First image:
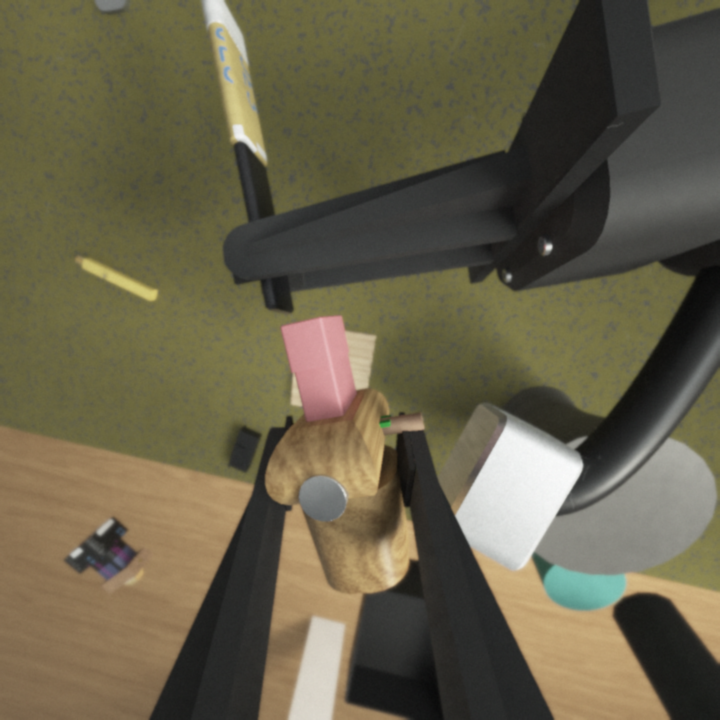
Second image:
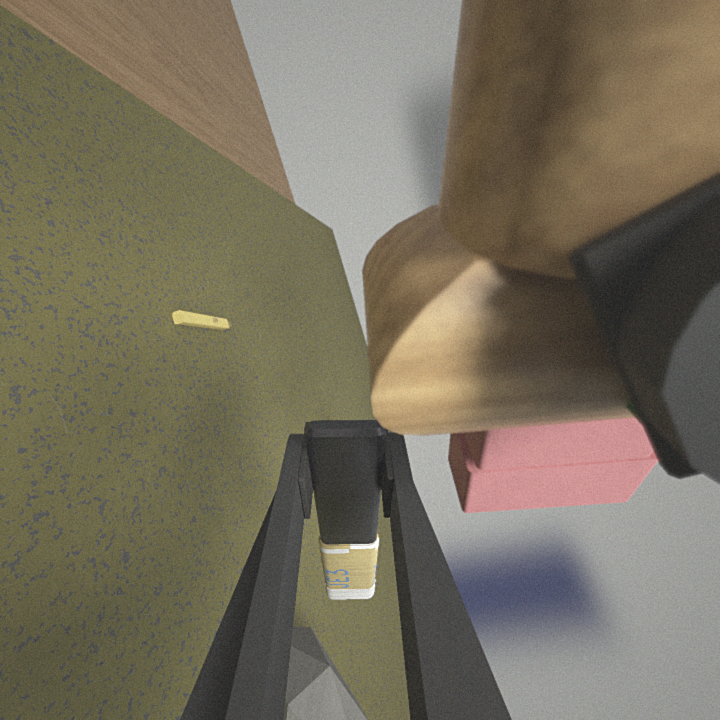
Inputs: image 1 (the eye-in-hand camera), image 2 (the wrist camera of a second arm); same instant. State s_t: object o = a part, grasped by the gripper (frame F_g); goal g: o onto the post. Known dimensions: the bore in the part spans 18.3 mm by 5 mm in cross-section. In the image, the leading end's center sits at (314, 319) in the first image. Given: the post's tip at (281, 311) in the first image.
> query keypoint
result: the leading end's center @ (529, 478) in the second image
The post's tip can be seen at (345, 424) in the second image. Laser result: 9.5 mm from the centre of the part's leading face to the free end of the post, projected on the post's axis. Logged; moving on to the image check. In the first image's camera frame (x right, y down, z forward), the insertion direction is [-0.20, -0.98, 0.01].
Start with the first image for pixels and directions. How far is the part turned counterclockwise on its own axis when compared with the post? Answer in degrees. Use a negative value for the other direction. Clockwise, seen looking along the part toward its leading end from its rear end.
-0.2

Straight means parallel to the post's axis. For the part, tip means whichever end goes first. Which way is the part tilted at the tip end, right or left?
Left

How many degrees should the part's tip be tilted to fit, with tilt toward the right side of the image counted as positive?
2.1°

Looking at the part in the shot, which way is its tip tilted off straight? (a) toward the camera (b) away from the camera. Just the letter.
a

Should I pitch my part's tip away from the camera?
Yes.

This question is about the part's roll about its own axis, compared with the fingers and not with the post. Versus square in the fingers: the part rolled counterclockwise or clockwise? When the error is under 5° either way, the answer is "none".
Counterclockwise

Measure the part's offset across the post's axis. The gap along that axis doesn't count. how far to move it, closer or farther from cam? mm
farther, 33.3 mm

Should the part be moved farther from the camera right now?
Yes
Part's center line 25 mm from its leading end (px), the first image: (336, 415)
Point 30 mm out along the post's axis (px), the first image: (298, 397)
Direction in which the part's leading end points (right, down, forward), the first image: [-0.21, -0.97, -0.11]
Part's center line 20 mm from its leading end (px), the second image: (565, 382)
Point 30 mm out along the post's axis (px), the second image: (341, 300)
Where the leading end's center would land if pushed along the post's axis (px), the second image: (511, 508)
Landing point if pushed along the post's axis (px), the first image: (306, 282)
